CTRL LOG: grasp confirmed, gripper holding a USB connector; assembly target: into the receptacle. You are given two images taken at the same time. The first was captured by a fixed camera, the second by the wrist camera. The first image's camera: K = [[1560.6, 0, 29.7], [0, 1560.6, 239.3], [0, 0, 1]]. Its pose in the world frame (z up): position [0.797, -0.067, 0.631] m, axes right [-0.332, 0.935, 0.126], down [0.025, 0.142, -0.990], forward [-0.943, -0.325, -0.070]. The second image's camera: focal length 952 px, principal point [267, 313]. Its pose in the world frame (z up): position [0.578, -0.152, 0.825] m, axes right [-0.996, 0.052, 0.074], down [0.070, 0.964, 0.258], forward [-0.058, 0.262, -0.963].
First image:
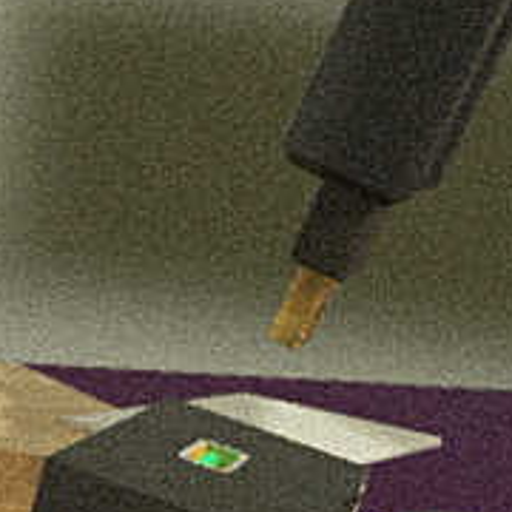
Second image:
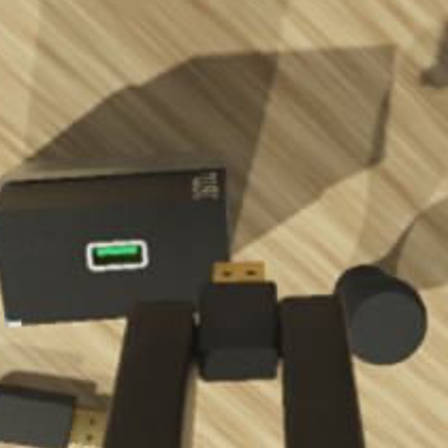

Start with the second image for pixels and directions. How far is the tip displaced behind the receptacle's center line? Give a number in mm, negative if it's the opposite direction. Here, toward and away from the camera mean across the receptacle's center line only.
-2.2
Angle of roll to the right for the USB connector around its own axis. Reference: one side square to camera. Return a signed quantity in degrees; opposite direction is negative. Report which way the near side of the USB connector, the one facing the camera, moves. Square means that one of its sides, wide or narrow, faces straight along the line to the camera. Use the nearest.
-4
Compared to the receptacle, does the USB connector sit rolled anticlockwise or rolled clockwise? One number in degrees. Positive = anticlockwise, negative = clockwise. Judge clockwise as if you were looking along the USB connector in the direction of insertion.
0
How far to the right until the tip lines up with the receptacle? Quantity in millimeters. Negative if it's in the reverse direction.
-29.5
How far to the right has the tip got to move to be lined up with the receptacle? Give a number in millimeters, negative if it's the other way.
-29.5
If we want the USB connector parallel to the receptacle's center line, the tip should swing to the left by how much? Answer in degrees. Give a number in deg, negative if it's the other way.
3
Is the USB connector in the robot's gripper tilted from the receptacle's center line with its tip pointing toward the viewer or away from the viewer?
Toward
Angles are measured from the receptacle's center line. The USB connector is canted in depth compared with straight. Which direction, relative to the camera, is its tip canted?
Toward the camera
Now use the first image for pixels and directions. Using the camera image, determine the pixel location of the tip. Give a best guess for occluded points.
[289, 338]
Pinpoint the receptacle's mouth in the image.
[214, 456]
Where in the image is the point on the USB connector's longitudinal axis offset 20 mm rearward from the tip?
[348, 215]
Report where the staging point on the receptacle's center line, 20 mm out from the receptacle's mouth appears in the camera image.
[260, 308]
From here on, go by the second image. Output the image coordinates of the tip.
[239, 269]
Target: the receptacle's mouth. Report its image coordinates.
[117, 255]
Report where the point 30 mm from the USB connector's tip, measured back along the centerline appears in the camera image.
[238, 342]
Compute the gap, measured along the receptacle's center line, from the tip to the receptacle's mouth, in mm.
13.6 mm
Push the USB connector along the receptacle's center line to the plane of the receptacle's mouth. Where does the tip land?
[236, 249]
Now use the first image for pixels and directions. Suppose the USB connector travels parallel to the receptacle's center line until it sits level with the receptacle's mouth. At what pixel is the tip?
[262, 425]
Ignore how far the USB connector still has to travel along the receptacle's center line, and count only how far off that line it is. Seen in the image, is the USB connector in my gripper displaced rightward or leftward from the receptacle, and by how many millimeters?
Rightward, 5.0 mm
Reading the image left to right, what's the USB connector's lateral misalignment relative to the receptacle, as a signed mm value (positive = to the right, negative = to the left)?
+5.0 mm
